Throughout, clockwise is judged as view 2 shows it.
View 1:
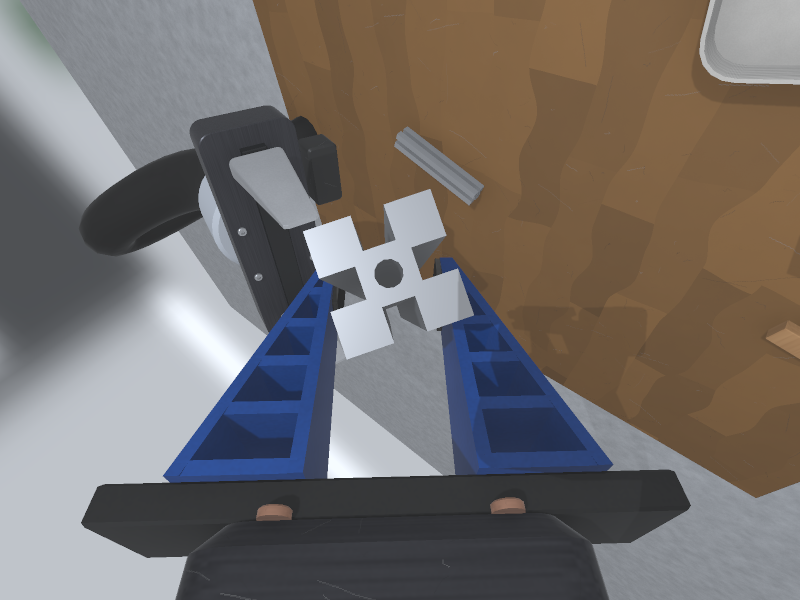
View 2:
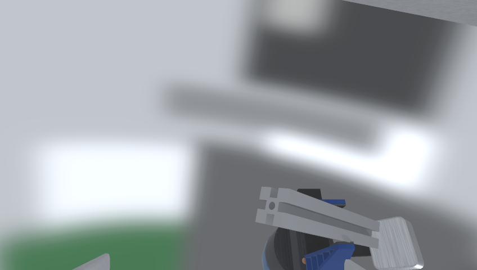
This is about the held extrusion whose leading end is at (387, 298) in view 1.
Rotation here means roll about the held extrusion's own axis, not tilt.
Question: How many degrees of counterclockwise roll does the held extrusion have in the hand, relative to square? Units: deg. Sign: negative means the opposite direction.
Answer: -18
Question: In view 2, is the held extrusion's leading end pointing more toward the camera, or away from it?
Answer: toward
